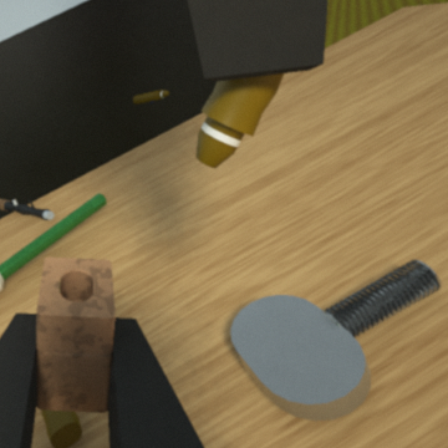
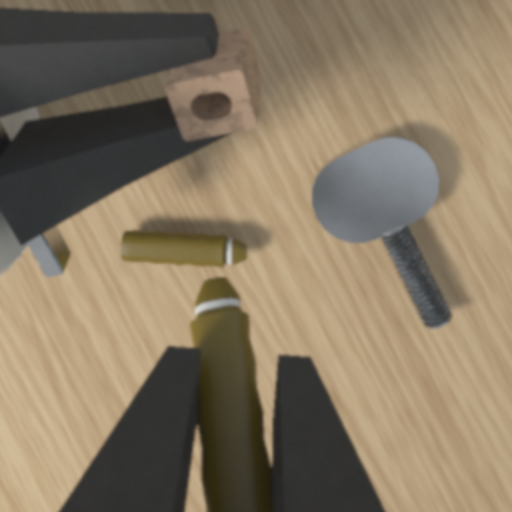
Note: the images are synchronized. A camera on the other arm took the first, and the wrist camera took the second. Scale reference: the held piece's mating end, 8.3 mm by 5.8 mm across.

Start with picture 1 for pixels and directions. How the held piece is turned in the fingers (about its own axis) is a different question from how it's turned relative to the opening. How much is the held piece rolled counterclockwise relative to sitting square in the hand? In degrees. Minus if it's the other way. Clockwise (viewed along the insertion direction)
+11
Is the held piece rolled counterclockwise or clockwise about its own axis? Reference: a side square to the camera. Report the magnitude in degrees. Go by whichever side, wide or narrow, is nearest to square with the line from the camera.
Counterclockwise, 17°
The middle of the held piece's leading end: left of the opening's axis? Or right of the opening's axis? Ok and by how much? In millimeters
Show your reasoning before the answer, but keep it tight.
Tip at (205, 162), opening at (76, 284)
Gap along the axis ≈ 28.1 mm
Pushed straight in, it lands at (186, 297)
Its miss has a component of 110.6 px right
Scale that way ≈ 5.25 px/mm
Offset = 110.6 / 5.25 = 21.1 mm
Final answer: Right, 21.1 mm
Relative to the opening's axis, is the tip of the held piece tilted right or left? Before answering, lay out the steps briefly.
Tip at (205, 162)
10 mm back along its center line: (233, 109)
If it were straight, that would be at (213, 105)
The difference has a component of 21.7 px right
At about 6.39 px/mm, that's 21.7 / 6.39 = 3.4 mm
Its rear end leans asin(3.4 / 10) = 20° that way, so its tip points left
Final answer: Left
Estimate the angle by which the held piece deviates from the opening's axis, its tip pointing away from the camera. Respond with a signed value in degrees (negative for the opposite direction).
-10
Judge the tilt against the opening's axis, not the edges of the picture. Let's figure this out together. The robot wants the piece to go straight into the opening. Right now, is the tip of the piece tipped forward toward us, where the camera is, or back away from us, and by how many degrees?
Forward toward us, 10 degrees.
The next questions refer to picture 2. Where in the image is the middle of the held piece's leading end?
(215, 281)
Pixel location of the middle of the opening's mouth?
(211, 106)
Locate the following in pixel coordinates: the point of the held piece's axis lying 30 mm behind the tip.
(236, 472)
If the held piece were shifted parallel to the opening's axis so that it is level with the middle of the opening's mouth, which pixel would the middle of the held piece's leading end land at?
(228, 186)
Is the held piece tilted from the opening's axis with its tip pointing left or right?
Left
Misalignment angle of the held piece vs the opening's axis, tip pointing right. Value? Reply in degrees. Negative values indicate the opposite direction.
-14
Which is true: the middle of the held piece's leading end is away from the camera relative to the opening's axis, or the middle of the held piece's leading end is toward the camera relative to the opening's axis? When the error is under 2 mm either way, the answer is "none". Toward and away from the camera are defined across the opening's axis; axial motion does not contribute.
Away
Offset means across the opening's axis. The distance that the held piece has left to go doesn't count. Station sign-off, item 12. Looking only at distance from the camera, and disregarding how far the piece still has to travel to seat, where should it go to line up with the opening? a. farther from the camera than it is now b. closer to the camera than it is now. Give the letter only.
b
